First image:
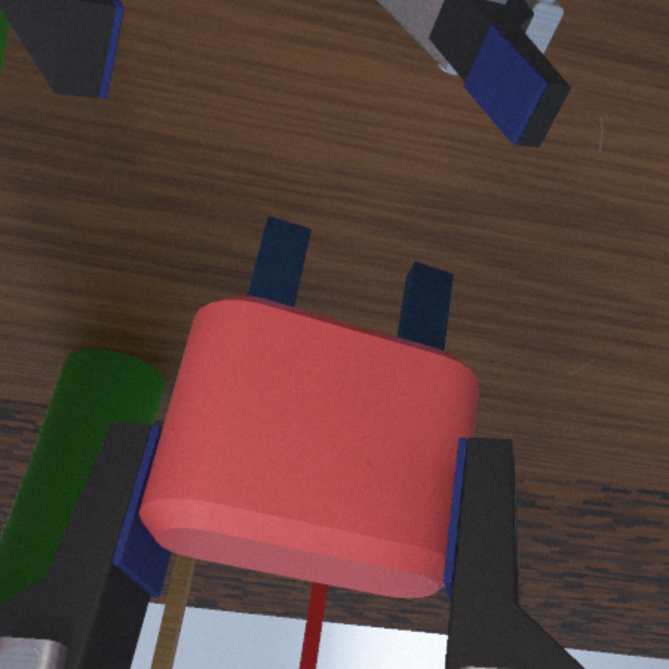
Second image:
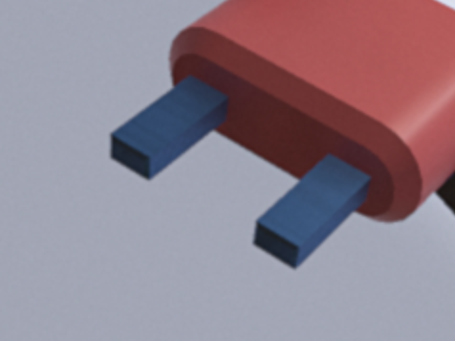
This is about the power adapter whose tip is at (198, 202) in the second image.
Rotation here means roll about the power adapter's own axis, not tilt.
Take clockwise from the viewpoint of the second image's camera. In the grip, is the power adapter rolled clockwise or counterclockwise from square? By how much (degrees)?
26° counterclockwise
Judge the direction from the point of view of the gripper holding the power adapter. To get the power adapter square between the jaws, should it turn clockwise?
no
